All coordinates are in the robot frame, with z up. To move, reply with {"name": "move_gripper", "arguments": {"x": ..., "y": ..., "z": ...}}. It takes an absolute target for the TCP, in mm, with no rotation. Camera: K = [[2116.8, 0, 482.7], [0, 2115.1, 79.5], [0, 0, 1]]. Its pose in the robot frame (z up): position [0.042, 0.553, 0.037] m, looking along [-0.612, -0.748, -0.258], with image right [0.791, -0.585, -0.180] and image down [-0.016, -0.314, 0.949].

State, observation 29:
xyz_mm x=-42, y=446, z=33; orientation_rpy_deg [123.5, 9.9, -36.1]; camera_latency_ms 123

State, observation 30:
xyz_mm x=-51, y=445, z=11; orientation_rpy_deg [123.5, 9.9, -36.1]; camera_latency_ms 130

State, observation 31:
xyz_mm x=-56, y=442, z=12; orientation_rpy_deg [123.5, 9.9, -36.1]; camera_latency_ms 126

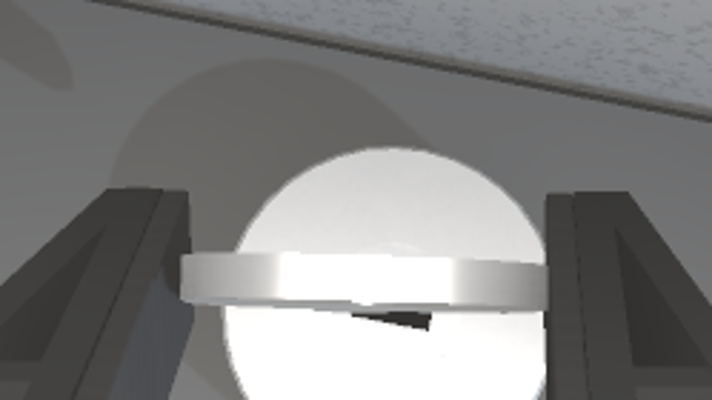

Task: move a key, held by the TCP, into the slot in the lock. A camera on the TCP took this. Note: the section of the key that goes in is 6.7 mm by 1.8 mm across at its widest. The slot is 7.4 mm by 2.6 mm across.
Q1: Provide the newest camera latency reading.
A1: 126 ms
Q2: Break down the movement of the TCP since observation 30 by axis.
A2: x=-5, y=-3, z=1
